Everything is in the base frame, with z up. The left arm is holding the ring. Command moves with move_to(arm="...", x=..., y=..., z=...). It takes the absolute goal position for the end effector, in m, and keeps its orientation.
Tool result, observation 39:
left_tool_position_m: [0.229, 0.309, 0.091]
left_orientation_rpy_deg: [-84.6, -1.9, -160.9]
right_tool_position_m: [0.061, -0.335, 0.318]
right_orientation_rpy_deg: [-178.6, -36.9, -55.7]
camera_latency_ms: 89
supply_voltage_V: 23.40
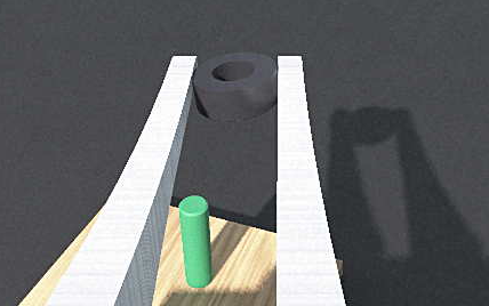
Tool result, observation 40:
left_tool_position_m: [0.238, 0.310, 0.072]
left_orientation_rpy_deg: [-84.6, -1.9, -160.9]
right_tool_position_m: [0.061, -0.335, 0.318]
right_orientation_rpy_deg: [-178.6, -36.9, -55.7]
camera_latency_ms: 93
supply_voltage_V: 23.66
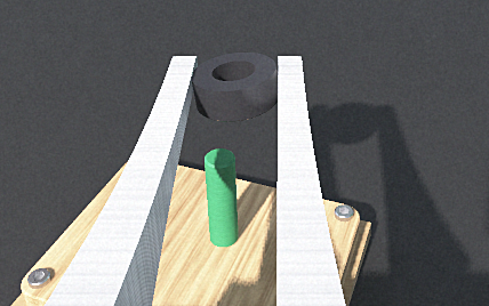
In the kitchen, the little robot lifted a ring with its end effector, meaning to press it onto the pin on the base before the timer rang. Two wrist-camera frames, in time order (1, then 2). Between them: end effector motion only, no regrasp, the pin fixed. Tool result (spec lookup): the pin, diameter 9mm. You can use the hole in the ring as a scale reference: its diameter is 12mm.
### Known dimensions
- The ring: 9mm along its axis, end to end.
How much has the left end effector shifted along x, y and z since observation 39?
[0.009, 0.001, -0.019]
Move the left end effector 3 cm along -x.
move_to(arm="left", x=0.208, y=0.310, z=0.072)
